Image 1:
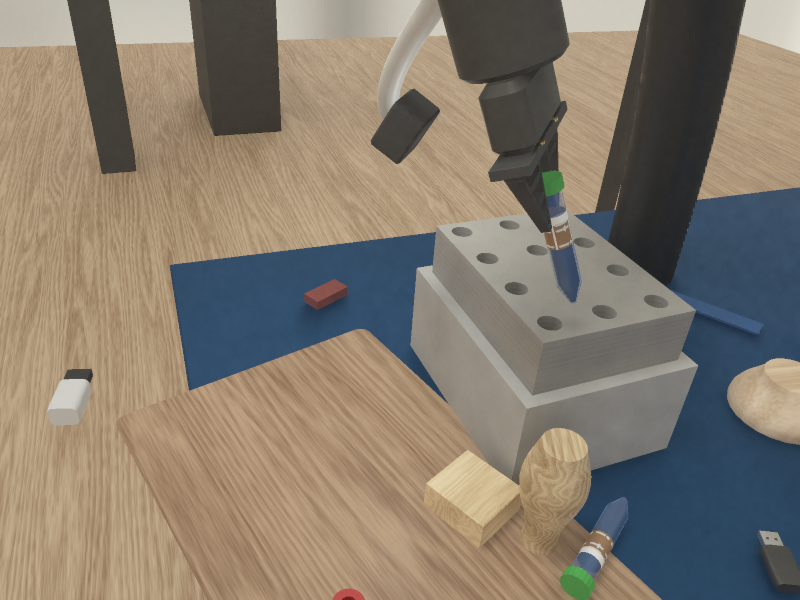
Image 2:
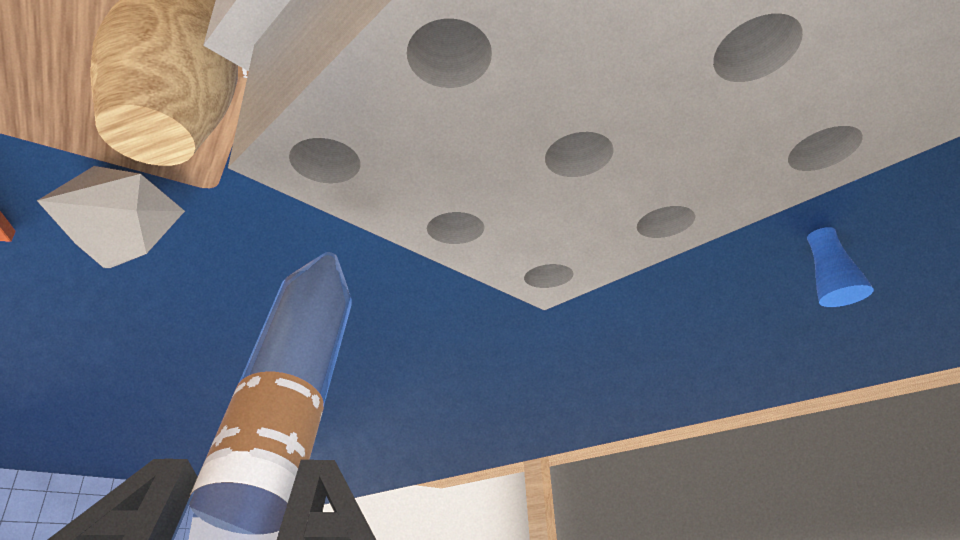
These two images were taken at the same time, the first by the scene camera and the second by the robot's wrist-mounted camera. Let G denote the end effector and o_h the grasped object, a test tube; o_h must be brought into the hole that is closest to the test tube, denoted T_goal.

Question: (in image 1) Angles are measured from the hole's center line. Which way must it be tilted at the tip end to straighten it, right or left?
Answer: left
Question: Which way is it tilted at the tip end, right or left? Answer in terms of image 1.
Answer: right
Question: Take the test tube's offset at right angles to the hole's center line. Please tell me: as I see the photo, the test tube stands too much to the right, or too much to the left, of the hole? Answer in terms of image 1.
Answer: Too much to the right
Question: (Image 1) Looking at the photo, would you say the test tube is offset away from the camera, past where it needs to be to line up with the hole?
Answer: No
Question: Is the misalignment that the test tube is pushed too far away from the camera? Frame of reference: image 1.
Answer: No
